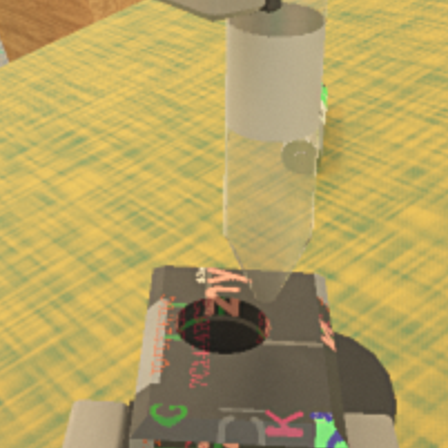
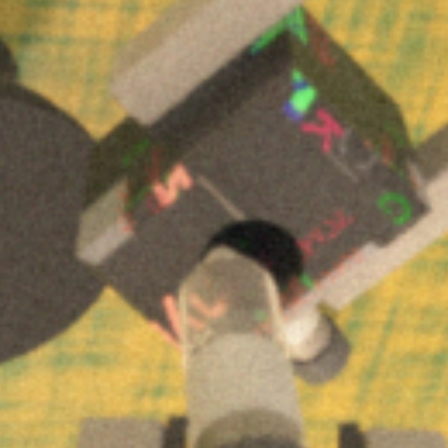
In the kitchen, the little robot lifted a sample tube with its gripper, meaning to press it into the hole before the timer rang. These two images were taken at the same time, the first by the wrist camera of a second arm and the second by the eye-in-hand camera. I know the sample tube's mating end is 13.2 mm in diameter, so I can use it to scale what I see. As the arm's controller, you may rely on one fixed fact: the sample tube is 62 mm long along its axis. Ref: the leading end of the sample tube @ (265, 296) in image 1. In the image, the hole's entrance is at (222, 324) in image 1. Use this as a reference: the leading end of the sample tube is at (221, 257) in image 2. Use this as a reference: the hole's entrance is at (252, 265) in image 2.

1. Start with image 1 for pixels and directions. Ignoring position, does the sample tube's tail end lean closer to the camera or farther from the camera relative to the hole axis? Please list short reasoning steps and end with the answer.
Tip at (265, 296)
30 mm back along its center line: (272, 122)
If it were straight, that would be at (280, 119)
The difference has a component of 3.2 px closer to the camera
At about 2.88 px/mm, that's 3.2 / 2.88 = 1.1 mm
Its tail end leans asin(1.1 / 30) = 2° that way, so its tip points farther from the camera
So: Closer
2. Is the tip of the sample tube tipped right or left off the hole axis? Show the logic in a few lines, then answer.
Tip at (265, 296)
30 mm back along its center line: (272, 122)
If it were straight, that would be at (280, 119)
The difference has a component of 8.2 px left
At about 7.08 px/mm, that's 8.2 / 7.08 = 1.2 mm
Its tail end leans asin(1.2 / 30) = 2° that way, so its tip points right
So: Right
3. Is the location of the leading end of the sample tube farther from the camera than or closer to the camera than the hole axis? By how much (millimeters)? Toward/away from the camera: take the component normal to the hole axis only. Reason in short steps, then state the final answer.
Image 1: tip at (265, 296), hole at (222, 324)
Image 2: tip at (221, 257), hole at (252, 265)
Let g be the gap along the axis, d the offset away from image 1's camera, and s the offset to the right in image 1
s ≈ 6.3 mm
In image 1 it looks 4.7 mm out along the axis: 0.81 g + 0.58 d - 0.01 s = 4.7
In image 2 it looks -4.2 mm across the axis (right is positive): -0.81 d - 0.59 s = -4.2
Solving: g = 5.5 mm, d = 0.6 mm
So: Farther, 0.6 mm
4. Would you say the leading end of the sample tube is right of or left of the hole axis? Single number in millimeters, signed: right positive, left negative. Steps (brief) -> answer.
Tip at (265, 296), hole at (222, 324)
Gap along the axis ≈ 5.5 mm
Pushed straight in, it lands at (263, 325)
Its miss has a component of 40.4 px right
Scale that way ≈ 6.37 px/mm
Offset = 40.4 / 6.37 = 6.3 mm
So: 6.3
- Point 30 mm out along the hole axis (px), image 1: (233, 152)
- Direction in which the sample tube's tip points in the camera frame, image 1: [-0.02, 0.89, 0.46]
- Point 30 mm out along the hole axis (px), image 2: (260, 383)
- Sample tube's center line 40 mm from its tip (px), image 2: (245, 428)
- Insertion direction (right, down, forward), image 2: [-0.03, -0.34, 0.94]
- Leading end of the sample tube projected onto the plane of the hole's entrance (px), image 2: (220, 238)
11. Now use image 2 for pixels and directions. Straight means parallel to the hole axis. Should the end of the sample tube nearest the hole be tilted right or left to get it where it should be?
right
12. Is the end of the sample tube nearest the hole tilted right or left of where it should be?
left
